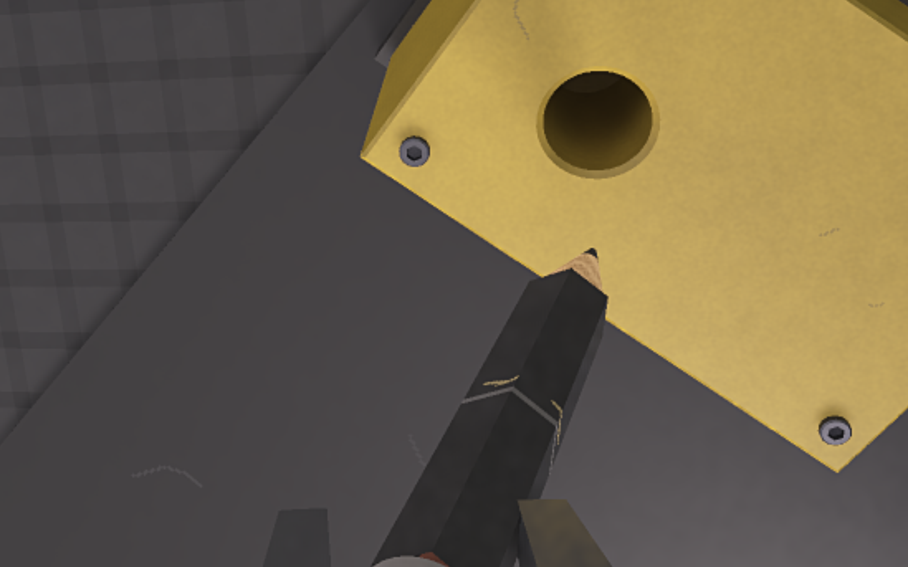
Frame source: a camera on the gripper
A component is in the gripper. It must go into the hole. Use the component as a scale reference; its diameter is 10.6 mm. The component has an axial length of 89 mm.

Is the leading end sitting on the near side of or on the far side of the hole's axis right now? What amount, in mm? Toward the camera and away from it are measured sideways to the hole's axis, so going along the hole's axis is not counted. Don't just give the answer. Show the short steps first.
Leading end at (592, 251), hole at (597, 123)
Gap along the axis ≈ 8.7 mm
Pushed straight in, it lands at (589, 224)
Its miss has a component of 99.6 px to the far side
Scale that way ≈ 6.9 px/mm
Offset = 99.6 / 6.9 = 14.4 mm
=> far side, 14.4 mm
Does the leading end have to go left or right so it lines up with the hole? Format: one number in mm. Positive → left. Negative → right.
-2.8
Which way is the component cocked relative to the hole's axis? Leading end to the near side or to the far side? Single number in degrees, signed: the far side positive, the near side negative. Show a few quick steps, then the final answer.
Leading end at (592, 251)
50 mm back along its center line: (509, 428)
If it were straight, that would be at (617, 471)
The difference has a component of 44.2 px to the near side
At about 8.88 px/mm, that's 44.2 / 8.88 = 5.0 mm
Its tail end leans asin(5.0 / 50) = 6° that way, so its leading end points to the far side
=> +6
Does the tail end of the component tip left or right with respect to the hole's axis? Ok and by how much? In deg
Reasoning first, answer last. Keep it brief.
Leading end at (592, 251)
50 mm back along its center line: (509, 428)
If it were straight, that would be at (617, 471)
The difference has a component of 100.8 px left
At about 10.58 px/mm, that's 100.8 / 10.58 = 9.5 mm
Its tail end leans asin(9.5 / 50) = 11° that way, so its leading end points right
=> left, 11 degrees
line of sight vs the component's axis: 22 degrees
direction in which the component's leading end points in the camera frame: [0.40, -0.30, 0.87]
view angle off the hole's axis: 20 degrees
